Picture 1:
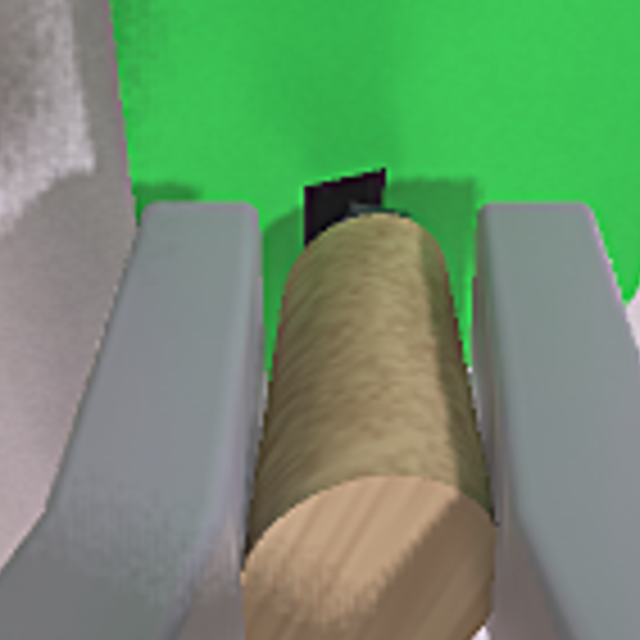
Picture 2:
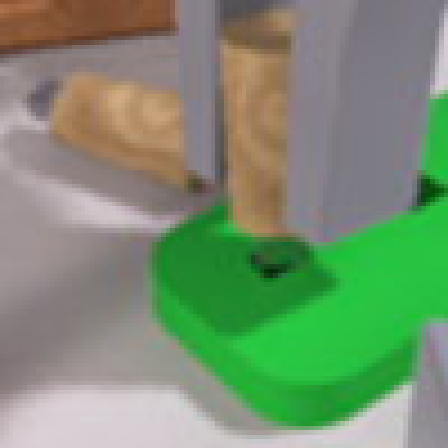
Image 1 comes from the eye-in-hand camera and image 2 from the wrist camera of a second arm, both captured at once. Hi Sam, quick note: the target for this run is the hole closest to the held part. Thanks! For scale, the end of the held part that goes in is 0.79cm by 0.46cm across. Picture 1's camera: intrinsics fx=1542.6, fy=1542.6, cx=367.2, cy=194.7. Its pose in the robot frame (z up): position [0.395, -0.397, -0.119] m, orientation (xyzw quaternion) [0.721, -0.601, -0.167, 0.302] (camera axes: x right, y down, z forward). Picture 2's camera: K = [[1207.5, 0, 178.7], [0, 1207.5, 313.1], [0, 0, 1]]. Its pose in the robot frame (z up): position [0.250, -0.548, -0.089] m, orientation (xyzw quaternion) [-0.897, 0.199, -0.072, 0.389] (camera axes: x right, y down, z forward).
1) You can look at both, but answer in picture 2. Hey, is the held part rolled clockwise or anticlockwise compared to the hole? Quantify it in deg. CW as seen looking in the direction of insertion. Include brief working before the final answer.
Across its tip, its midline runs from [255, 261] to [303, 254]
Matched to the hole, that would run from [260, 266] to [298, 249]
So it's rolled about 23° clockwise
Final answer: 23° clockwise
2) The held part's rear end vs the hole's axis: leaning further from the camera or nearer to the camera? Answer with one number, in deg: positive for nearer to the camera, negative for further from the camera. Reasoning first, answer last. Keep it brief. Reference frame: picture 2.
Tip at [279, 257]
30 mm back along its center line: [288, 73]
If it were straight, that would be at [286, 89]
The difference has a component of 18.4 px further from the camera
At about 4.01 px/mm, that's 18.4 / 4.01 = 4.6 mm
Its rear end leans asin(4.6 / 30) = 9° that way, so its tip points nearer to the camera
Final answer: -9
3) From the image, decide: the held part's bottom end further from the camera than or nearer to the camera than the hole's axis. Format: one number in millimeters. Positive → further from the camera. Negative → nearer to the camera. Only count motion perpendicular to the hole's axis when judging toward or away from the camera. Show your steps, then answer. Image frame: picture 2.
Picture 2: tip at [279, 257], hole at [278, 257]
Picture 1: tip at [363, 239], hole at [344, 220]
Let g be the gap along the axis, d the offset away from picture 2's camera, and s the offset to the right in picture 2
s ≈ 0.2 mm
In picture 2 it looks -0.1 mm out along the axis: 0.76 g + 0.65 d = -0.1
In picture 1 it looks 1.7 mm out along the axis: 0.66 g - 0.57 d - 0.49 s = 1.7
Solving: g = 1.3 mm, d = -1.7 mm
Final answer: -1.7
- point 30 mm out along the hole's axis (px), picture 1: [396, 523]
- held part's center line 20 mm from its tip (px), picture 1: [366, 409]
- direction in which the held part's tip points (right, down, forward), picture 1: [-0.01, -0.56, 0.83]
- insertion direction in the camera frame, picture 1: [-0.12, -0.64, 0.76]
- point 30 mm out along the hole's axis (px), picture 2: [285, 91]
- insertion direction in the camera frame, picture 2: [0.03, 0.73, 0.69]
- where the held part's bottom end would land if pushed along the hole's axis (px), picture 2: [279, 264]
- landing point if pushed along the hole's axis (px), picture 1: [361, 228]
